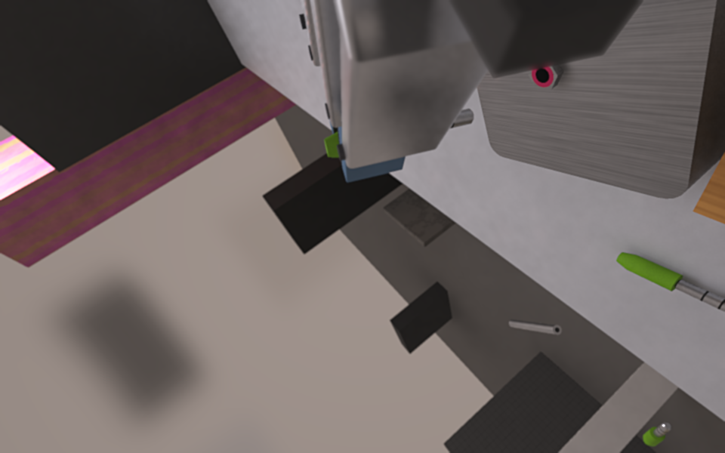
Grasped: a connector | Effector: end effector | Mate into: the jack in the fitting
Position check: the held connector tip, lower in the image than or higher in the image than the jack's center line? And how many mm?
Higher, 3.4 mm
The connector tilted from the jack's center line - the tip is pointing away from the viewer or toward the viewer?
Toward
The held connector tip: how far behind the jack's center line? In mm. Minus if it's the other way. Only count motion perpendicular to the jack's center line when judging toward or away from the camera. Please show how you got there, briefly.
Tip at [471, 115], jack at [542, 75]
Gap along the axis ≈ 36.8 mm
Pushed straight in, it lands at [533, 72]
Its miss has a component of 5.8 px away from the viewer
Scale that way ≈ 1.96 px/mm
Offset = 5.8 / 1.96 = 3.0 mm
So: 3.0
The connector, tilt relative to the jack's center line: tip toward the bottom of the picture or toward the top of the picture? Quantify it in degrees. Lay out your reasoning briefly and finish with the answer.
Tip at [471, 115]
50 mm back along its center line: [353, 141]
If it were straight, that would be at [376, 182]
The difference has a component of 47.6 px toward the top of the picture
At about 2.59 px/mm, that's 47.6 / 2.59 = 18.4 mm
Its rear end leans asin(18.4 / 50) = 22° that way, so its tip points toward the bottom of the picture
So: Down, 22°
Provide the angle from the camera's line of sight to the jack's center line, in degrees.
45°
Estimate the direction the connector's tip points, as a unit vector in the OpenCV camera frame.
[0.96, -0.24, 0.11]
